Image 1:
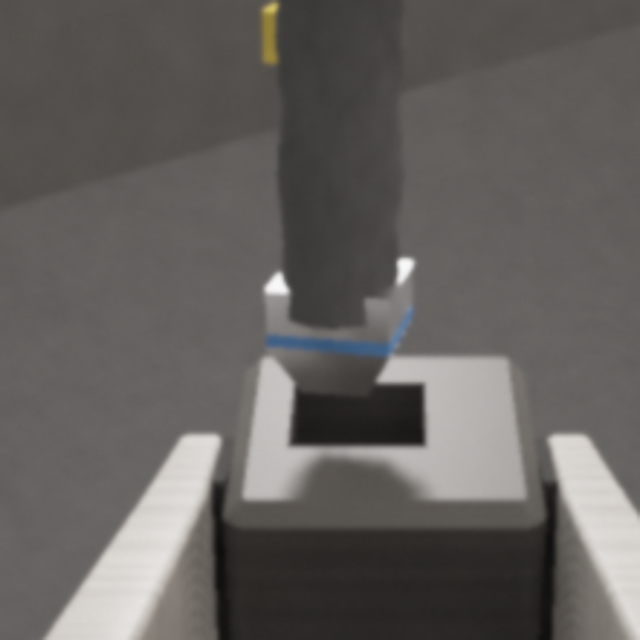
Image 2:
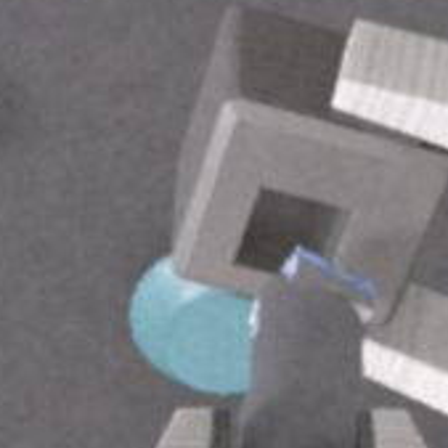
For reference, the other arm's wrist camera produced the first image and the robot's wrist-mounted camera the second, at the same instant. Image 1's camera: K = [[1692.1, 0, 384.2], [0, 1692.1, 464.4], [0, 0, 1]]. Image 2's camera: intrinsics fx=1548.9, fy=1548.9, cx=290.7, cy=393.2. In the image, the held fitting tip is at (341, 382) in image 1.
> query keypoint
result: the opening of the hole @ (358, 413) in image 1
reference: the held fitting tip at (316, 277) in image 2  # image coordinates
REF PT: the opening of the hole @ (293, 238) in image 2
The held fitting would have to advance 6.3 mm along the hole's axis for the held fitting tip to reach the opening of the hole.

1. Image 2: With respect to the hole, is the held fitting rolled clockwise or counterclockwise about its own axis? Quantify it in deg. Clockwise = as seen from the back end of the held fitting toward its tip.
Clockwise, 12°

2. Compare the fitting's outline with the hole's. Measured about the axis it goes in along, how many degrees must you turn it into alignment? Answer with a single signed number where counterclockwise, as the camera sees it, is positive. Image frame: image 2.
+12 degrees

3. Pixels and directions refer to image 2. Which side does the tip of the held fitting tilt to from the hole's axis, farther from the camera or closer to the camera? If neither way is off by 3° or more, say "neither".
neither

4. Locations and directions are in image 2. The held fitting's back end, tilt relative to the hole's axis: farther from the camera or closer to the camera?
Closer

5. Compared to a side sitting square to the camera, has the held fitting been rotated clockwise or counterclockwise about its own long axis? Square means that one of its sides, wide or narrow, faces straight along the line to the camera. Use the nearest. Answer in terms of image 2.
Clockwise

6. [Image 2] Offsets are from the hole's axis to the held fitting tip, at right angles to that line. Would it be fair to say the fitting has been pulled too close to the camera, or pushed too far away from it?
pushed

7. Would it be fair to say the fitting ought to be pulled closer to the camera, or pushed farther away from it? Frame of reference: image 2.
pulled

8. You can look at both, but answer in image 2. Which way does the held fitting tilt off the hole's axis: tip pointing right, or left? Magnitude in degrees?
Right, 5°

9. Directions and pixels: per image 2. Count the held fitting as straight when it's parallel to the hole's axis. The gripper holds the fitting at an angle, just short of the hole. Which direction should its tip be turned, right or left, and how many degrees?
Left, 5 degrees
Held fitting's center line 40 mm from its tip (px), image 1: (340, 14)
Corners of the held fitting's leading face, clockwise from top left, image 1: (317, 368), (380, 373), (367, 397), (301, 391)
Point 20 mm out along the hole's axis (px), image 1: (356, 252)
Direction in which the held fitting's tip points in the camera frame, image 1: [-0.01, 0.91, 0.41]
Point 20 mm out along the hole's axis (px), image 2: (295, 315)
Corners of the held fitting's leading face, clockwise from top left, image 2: (308, 249), (349, 271), (325, 304), (284, 283)
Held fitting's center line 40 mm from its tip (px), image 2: (299, 441)
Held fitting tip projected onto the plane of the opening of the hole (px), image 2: (315, 254)
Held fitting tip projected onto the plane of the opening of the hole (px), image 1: (342, 431)

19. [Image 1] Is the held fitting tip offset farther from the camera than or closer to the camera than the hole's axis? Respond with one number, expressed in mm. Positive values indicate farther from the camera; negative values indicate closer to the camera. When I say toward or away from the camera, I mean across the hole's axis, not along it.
-4.3

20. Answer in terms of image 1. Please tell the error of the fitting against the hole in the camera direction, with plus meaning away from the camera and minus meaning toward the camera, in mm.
-4.3 mm
